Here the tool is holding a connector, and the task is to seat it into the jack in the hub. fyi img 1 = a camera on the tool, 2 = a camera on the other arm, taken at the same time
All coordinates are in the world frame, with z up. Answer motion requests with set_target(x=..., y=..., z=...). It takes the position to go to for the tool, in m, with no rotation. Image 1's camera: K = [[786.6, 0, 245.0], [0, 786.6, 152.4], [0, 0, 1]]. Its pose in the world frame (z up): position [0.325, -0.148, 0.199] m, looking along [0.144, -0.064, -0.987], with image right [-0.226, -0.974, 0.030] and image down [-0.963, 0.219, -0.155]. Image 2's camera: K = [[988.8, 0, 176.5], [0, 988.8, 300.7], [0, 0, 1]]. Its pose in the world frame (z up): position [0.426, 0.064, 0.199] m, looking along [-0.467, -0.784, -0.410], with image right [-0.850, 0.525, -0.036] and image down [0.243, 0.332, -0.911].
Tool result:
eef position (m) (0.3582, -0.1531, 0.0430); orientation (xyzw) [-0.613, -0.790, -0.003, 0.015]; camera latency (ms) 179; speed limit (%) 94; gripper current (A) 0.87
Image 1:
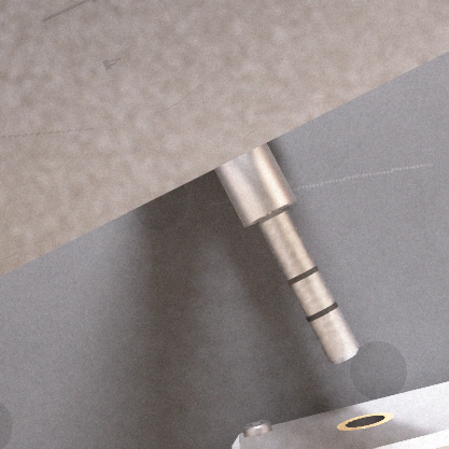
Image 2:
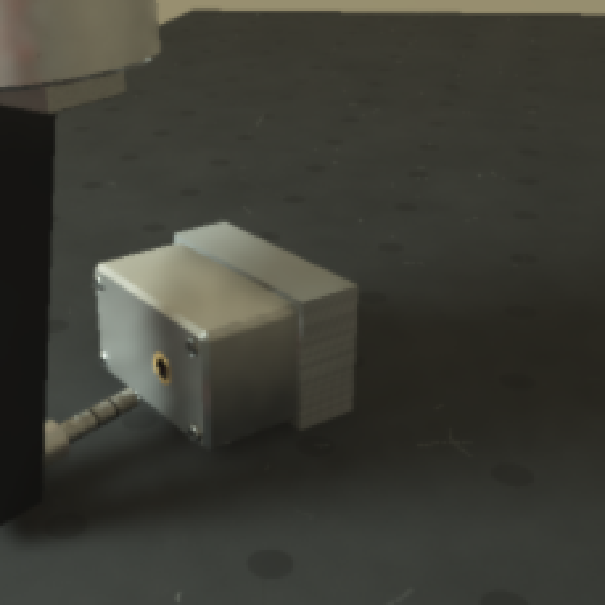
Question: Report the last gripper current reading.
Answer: 0.87 A

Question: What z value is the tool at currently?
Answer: 0.0430
